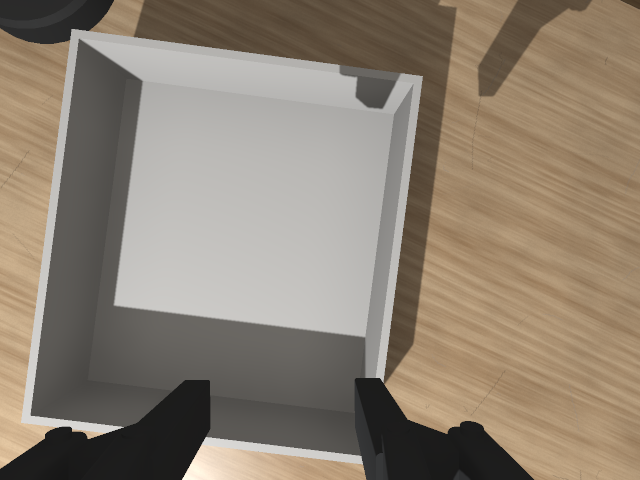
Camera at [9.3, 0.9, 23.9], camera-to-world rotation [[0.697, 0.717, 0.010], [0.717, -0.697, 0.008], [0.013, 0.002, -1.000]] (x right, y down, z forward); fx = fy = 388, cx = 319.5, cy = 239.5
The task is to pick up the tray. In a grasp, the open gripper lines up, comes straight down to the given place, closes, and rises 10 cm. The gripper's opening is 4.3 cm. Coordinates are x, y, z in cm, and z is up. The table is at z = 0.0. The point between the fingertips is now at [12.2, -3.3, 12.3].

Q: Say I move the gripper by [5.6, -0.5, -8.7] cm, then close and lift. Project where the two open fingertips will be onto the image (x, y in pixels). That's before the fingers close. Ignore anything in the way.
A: [323, 417] and [405, 416]

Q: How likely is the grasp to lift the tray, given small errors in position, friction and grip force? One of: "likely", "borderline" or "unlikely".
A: borderline
